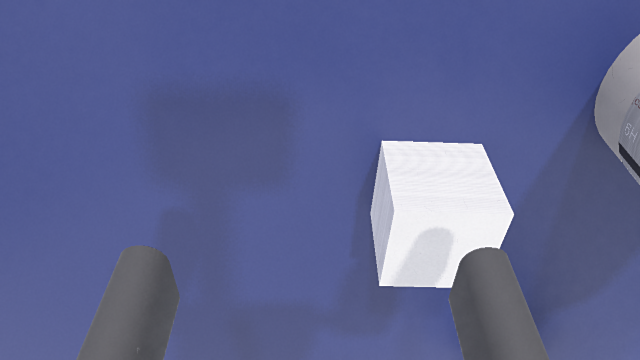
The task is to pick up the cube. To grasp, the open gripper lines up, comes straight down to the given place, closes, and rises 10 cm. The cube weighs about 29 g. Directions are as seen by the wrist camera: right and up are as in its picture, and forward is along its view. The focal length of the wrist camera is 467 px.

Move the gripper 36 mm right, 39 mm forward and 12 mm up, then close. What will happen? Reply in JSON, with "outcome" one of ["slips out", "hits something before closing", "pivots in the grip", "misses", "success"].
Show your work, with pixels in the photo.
Open fingertips: [328, 213] and [533, 214]
Their height above the table: 16 mm
Way in: clear.
The fingers overlap it by 16 mm from their tips.
Width at the pads: 31 mm
Once gripped, the pads press on it head-on.
Weight: about 29 g
Center of mass: [431, 213], 0 mm horizontally from the middle of where it's gripped
The pads can hold that.
Answer: {"outcome": "success"}

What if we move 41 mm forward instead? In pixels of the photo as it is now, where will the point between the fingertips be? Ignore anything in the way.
[317, 251]
